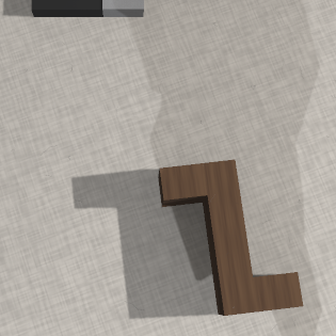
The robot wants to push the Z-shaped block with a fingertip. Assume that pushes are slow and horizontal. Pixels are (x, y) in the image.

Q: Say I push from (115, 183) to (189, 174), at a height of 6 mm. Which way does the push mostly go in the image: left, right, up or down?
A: right

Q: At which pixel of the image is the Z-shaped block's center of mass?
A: (226, 238)

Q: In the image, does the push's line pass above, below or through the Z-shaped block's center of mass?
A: Above it

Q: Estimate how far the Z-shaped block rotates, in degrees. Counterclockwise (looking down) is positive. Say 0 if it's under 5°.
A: -18
